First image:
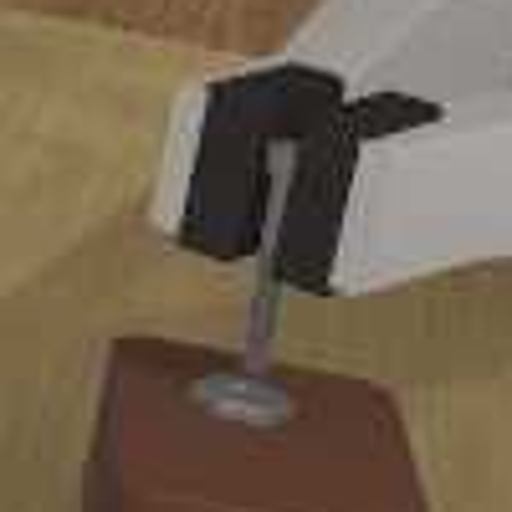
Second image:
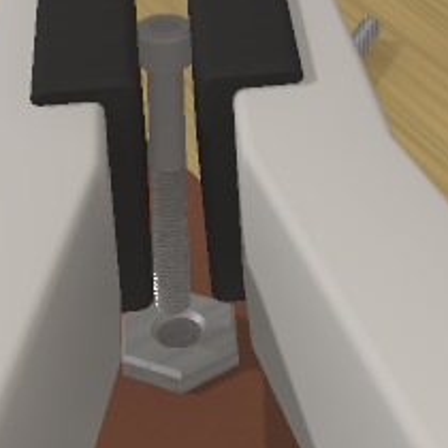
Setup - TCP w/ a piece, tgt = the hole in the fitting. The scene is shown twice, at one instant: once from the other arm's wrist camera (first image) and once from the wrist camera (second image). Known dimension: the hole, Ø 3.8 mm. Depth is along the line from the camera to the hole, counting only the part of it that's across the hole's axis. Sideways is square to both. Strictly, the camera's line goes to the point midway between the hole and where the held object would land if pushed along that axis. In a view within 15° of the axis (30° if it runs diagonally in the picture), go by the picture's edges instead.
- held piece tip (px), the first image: [254, 365]
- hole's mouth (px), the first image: [242, 391]
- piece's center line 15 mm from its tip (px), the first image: [276, 238]
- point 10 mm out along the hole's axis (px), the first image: [261, 307]
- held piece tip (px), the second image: [172, 304]
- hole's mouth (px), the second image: [178, 328]
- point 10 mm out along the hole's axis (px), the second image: [171, 228]
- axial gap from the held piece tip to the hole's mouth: 3 mm
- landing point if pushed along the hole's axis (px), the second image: [175, 334]
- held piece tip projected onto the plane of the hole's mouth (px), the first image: [248, 391]
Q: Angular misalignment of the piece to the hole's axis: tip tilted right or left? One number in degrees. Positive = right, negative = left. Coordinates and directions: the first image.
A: 2.7
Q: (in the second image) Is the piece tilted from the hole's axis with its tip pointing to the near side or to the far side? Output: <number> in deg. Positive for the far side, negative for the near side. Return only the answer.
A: -2.2
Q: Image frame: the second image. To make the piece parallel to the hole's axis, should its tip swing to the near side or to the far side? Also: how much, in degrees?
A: 2.2° to the far side
